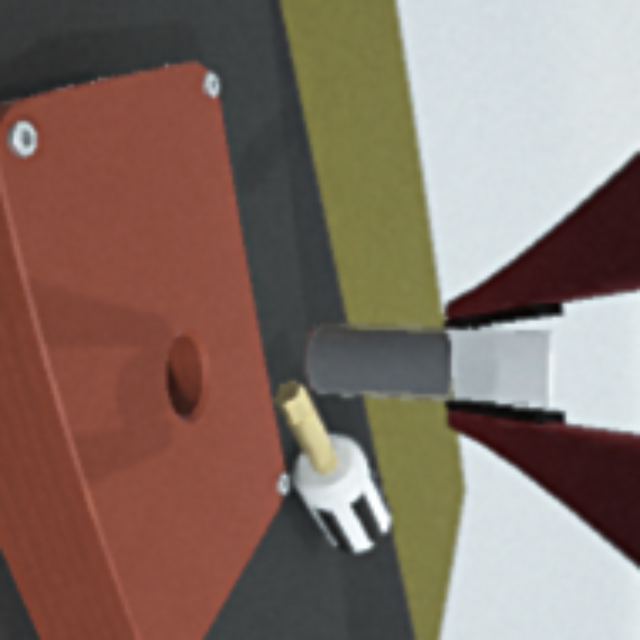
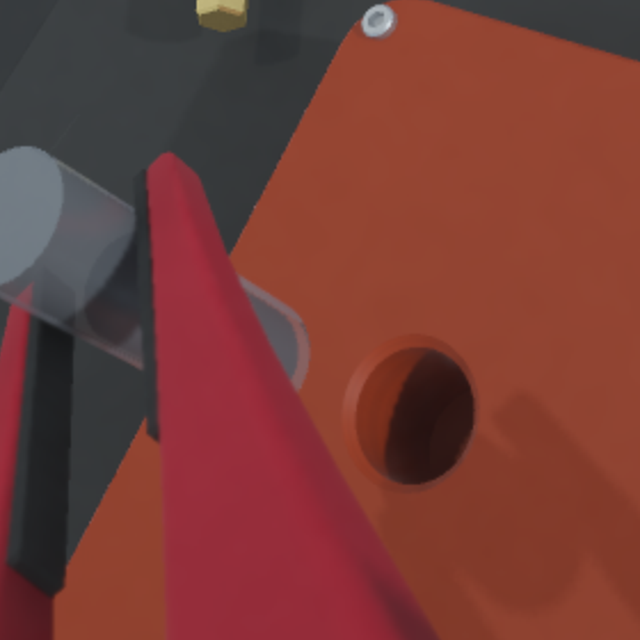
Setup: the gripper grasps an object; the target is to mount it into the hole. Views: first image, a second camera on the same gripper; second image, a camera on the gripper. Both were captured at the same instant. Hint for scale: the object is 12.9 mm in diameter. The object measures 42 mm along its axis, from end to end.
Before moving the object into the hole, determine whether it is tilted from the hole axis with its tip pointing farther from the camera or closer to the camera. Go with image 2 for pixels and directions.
farther

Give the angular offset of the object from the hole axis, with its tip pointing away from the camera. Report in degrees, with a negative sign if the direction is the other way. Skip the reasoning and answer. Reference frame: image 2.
+3

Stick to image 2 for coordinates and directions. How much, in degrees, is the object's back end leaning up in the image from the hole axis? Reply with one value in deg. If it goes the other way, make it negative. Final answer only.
+2

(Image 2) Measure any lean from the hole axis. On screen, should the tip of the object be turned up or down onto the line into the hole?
up

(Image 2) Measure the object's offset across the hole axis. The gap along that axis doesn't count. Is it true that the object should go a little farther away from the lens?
No

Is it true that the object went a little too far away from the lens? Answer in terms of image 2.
Yes

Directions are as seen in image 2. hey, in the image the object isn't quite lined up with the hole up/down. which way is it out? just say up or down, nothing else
down

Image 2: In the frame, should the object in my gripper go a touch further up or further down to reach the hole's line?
up

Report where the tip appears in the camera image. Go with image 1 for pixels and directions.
[315, 358]

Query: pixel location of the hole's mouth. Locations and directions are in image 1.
[189, 375]

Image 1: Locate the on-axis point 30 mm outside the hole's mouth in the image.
[338, 374]

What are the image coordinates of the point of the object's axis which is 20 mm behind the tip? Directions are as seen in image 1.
[422, 362]

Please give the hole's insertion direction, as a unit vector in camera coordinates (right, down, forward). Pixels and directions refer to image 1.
[-0.97, 0.01, 0.26]

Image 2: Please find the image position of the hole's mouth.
[408, 411]

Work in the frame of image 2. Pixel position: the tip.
[262, 361]

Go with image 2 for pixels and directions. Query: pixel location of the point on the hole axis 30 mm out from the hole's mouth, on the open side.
[260, 337]

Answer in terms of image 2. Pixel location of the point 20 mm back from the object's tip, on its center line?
[154, 299]

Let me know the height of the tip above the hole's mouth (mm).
25

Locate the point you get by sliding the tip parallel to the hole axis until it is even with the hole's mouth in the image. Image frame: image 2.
[385, 421]

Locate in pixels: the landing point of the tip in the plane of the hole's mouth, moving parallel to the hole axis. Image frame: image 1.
[191, 360]

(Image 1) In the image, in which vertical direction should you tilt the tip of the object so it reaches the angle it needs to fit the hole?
Down

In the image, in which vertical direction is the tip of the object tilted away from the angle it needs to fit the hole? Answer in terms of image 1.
Up
